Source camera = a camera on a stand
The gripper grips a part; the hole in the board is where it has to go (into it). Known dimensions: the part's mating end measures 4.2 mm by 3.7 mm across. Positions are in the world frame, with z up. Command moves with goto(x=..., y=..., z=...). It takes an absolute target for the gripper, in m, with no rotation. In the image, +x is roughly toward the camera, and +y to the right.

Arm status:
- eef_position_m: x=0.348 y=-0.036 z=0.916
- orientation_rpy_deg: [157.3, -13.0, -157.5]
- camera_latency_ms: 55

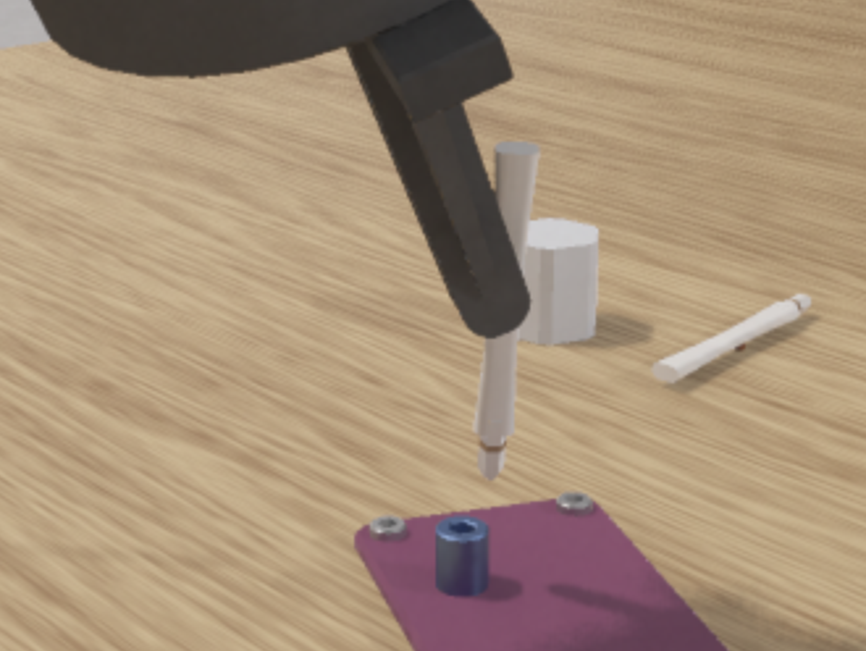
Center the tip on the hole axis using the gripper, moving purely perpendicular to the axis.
goto(x=0.350, y=-0.040, z=0.916)
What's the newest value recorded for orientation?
[157.3, -13.0, -157.5]
